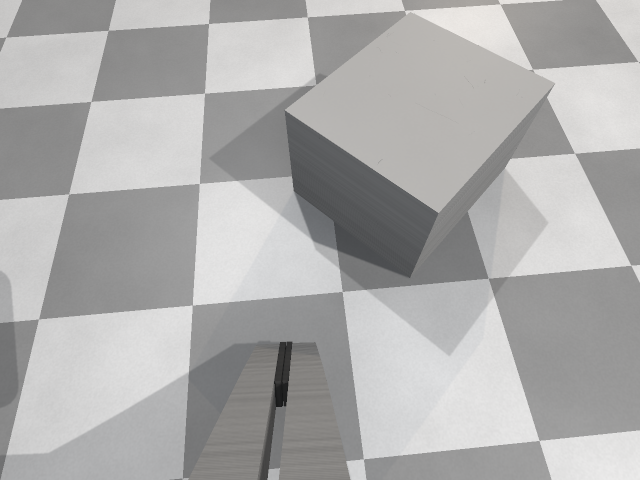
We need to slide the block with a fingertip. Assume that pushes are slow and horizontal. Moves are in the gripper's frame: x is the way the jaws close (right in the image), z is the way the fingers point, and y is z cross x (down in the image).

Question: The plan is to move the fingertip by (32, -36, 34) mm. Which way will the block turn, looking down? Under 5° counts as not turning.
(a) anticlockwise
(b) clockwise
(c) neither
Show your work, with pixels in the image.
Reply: The push goes from (286, 352) to (375, 210).
In the image, it goes mostly up.
The center of mass is at (410, 143). Projected to the push's height, it's at (403, 168).
The push's line passes through the center of mass.
Pushing up, through the center of mass, slides it with almost no turn.
Answer: c
